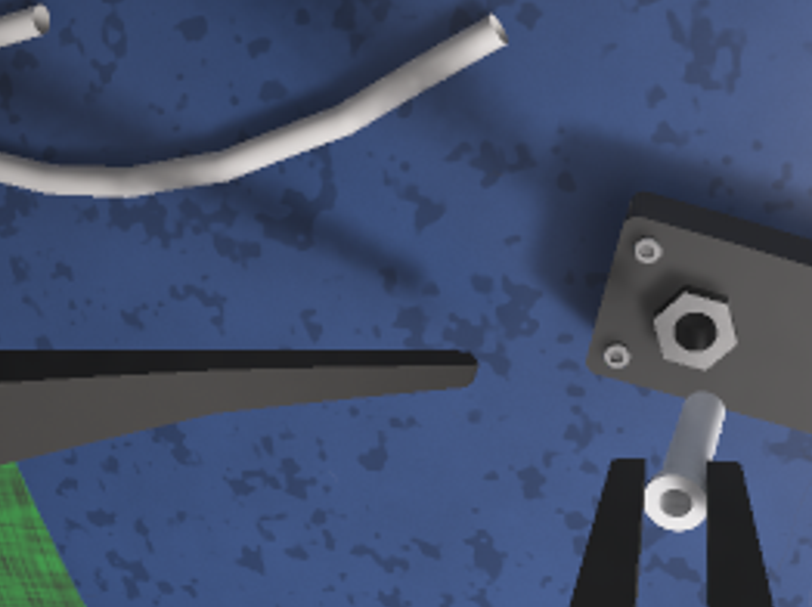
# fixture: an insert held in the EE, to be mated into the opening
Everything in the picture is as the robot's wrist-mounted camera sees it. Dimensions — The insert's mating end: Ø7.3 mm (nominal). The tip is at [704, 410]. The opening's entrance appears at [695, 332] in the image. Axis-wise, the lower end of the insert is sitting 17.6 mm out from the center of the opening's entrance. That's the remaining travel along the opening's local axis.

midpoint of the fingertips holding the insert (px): [676, 471]
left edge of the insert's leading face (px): [683, 407]
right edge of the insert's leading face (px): [724, 413]
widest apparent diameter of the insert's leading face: 42 px
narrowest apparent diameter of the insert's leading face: 36 px
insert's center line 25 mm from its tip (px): [680, 486]
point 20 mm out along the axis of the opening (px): [691, 379]
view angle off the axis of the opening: 24°
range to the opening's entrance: 20.0 cm
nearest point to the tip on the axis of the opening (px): [692, 373]
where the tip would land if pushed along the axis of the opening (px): [706, 366]
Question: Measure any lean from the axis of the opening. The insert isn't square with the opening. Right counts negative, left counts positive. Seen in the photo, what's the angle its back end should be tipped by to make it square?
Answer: -7°
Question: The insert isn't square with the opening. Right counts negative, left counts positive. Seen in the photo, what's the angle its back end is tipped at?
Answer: 7°
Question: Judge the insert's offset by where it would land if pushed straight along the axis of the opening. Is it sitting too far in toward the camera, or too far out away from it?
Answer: Too far out away from it
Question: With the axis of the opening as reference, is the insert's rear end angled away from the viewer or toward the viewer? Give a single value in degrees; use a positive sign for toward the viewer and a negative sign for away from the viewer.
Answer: -1
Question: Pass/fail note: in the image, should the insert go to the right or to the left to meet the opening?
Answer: To the left
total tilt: 7°
